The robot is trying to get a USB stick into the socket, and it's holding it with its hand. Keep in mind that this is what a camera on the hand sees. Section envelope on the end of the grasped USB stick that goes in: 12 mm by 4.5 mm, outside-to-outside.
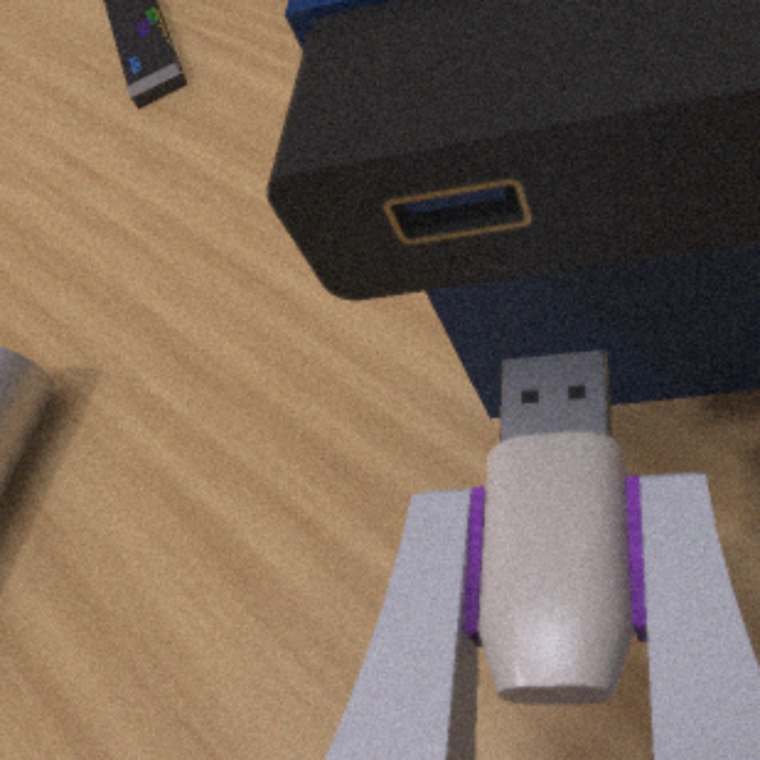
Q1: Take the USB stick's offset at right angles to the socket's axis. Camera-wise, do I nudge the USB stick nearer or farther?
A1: nearer
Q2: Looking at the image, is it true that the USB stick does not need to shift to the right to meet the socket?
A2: Yes
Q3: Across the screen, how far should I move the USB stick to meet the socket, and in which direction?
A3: 11 mm to the left
